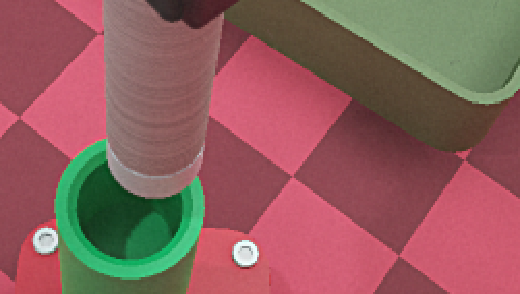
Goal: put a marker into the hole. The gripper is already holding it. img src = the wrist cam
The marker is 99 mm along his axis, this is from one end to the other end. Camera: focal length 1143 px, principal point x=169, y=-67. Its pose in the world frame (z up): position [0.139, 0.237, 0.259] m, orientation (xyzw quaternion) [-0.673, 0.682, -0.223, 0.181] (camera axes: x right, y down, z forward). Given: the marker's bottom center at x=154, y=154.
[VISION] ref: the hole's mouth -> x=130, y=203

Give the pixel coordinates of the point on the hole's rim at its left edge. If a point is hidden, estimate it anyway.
x=76, y=199
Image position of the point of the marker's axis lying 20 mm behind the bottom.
x=157, y=99
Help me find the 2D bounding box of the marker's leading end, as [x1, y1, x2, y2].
[113, 116, 195, 194]
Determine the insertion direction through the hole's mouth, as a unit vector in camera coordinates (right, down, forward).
[-0.05, 0.55, 0.84]
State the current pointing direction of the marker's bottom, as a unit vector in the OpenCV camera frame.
[-0.03, 0.56, 0.83]
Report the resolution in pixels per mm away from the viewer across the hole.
6.1
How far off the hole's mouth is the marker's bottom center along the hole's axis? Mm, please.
5 mm
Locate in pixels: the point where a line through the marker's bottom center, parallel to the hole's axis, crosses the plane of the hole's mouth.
x=153, y=167
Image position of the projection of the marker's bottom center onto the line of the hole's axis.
x=130, y=191
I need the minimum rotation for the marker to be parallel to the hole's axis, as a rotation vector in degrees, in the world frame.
[1, -1, 0]
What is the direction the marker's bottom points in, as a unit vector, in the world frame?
[-0.01, -0.02, -1.00]
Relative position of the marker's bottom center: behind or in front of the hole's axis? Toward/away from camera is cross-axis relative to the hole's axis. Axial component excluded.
behind
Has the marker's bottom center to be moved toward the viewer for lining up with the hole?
yes
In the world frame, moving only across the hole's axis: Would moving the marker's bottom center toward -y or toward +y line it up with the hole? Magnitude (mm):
4 mm +y
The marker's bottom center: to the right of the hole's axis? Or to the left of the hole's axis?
right
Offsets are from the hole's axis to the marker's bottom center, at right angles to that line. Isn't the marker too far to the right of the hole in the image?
Yes
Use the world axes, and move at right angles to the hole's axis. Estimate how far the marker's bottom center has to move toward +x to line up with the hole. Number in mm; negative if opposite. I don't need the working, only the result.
-6
